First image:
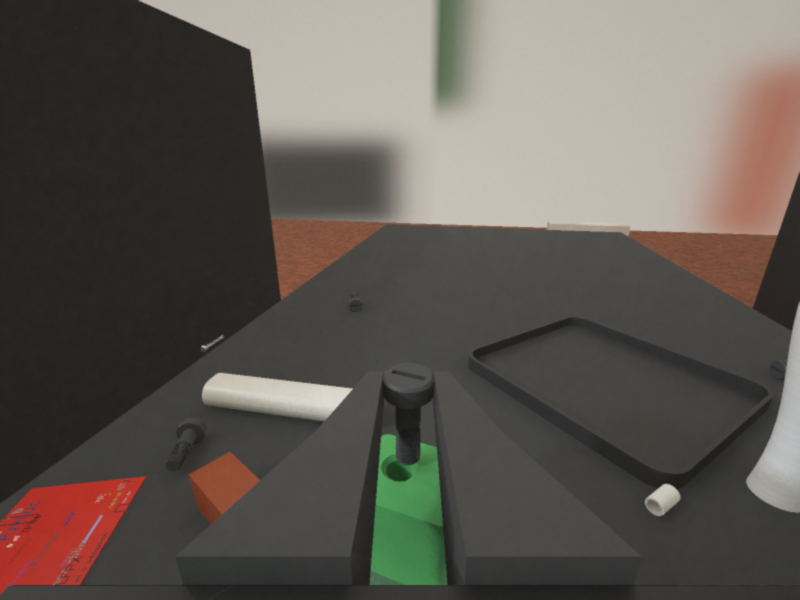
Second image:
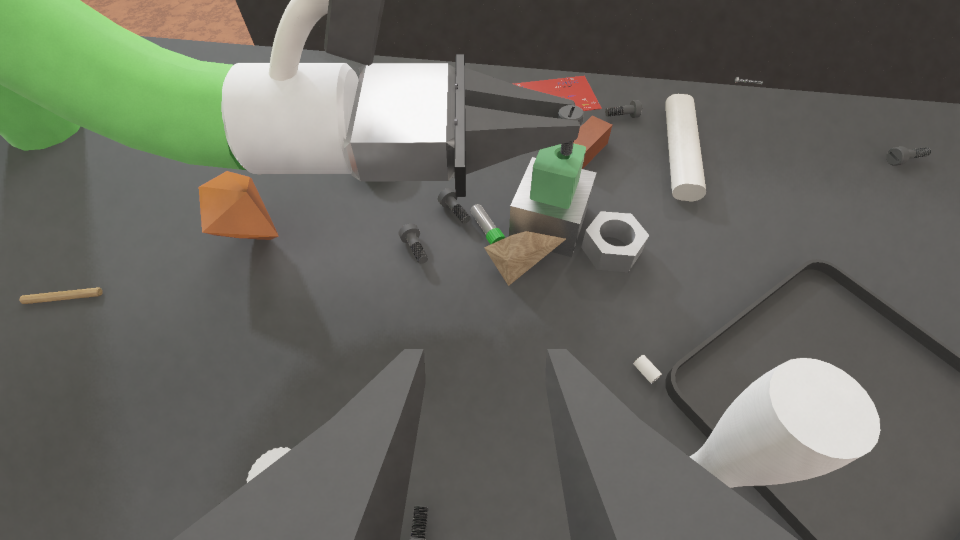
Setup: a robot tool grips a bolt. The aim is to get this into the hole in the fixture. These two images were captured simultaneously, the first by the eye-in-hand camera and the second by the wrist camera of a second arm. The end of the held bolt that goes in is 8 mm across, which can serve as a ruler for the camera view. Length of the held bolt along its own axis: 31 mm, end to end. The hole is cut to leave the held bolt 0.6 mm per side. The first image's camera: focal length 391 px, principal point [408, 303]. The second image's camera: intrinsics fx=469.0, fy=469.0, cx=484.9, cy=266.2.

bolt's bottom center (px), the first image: [408, 456]
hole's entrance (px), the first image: [400, 466]
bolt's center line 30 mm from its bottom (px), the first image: [408, 378]
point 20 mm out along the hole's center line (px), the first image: [399, 415]
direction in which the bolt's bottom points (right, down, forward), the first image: [-0.01, 0.92, 0.39]
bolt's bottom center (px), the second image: [566, 152]
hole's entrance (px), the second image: [563, 153]
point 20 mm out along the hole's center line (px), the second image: [567, 128]
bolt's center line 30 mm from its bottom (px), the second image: [571, 113]
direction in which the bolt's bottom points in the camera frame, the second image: [0.04, 0.57, 0.82]
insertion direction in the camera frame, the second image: [0.00, 0.58, 0.82]
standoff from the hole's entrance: 3 mm
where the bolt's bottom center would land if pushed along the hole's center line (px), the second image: [565, 155]
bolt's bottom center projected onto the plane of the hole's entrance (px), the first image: [407, 464]
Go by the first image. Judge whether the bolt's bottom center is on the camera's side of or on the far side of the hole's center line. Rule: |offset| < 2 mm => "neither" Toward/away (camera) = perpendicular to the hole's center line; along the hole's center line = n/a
neither
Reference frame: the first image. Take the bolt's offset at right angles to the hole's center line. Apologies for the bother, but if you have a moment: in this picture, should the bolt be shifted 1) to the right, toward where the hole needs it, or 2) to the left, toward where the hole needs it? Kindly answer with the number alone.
2
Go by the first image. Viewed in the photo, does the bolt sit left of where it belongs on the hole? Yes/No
No
